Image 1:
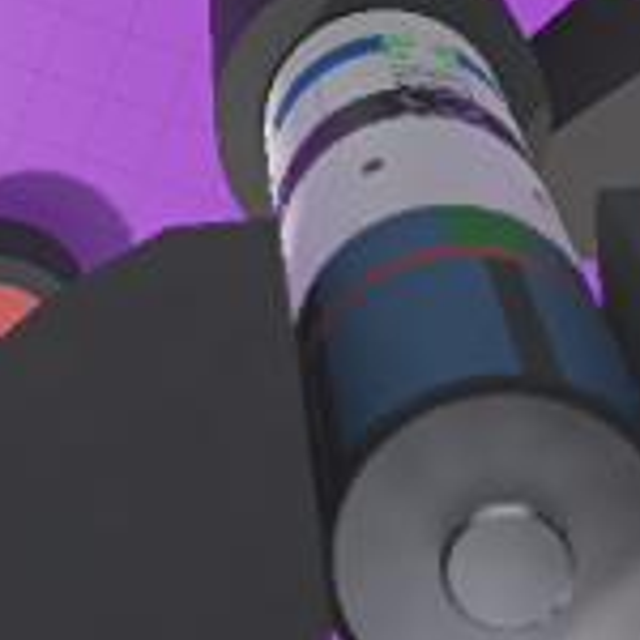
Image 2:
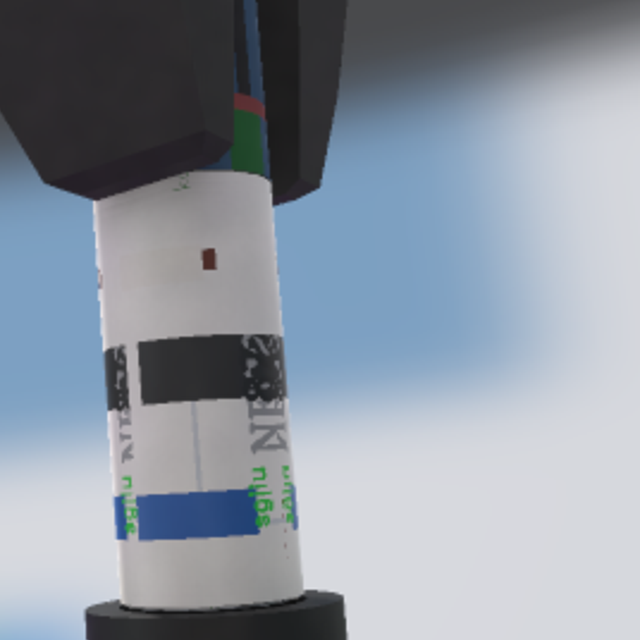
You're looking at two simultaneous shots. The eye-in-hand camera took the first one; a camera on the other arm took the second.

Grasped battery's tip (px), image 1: (384, 124)
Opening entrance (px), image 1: (382, 124)
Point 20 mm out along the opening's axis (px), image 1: (408, 218)
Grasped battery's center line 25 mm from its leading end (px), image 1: (418, 246)
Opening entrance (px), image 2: (212, 602)
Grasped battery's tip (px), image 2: (211, 601)
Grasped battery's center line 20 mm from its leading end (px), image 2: (196, 402)
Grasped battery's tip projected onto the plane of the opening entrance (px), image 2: (211, 602)
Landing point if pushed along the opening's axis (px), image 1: (383, 124)
